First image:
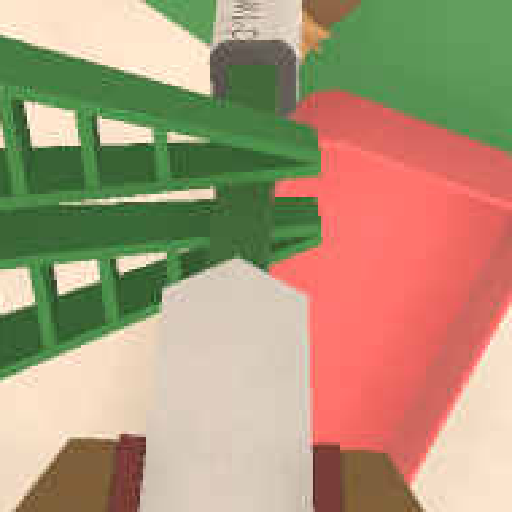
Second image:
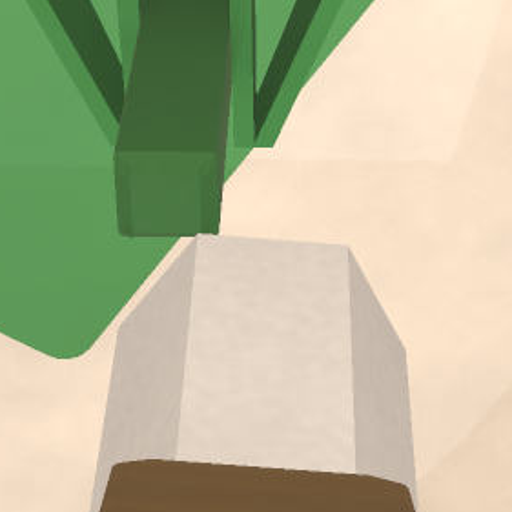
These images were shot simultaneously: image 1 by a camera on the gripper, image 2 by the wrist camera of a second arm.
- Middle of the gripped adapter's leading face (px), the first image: [234, 324]
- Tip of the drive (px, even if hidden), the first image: [235, 306]
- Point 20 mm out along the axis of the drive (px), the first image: [224, 431]
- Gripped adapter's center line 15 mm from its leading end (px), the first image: [230, 426]
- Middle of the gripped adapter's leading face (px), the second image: [262, 335]
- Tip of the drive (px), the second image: [165, 204]
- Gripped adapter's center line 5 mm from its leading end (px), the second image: [260, 398]
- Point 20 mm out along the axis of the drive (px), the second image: [134, 431]
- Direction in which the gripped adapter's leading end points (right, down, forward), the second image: [0.02, -0.53, 0.85]
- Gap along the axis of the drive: 11.4 mm
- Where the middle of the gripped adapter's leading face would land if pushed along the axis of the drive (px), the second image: [267, 216]
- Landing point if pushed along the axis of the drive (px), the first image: [240, 256]
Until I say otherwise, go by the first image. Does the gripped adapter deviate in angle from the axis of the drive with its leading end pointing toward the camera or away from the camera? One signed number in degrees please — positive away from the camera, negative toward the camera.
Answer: 0
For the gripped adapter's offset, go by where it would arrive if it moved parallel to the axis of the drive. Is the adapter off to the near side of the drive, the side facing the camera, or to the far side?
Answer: near
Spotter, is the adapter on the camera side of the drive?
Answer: Yes
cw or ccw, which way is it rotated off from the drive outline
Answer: cw
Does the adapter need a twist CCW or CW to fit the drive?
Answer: It needs a 5° twist CCW.
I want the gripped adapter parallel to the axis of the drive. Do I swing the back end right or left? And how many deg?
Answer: Left, 1°
